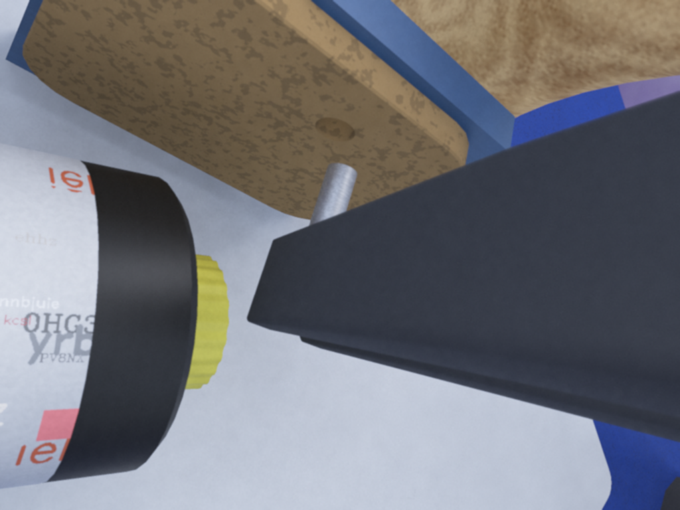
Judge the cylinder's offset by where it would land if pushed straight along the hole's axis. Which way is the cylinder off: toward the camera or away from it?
Away from the camera, 1.0 mm.
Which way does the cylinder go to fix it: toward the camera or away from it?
Toward the camera, 1.0 mm.
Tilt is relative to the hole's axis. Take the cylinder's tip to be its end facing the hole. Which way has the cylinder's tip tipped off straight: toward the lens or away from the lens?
Toward the lens, by 4.0°.
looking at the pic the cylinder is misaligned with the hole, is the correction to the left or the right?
to the left
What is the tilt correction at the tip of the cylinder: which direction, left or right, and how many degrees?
Left, 2.4°
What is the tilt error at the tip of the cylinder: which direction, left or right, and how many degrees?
Right, 2.4°
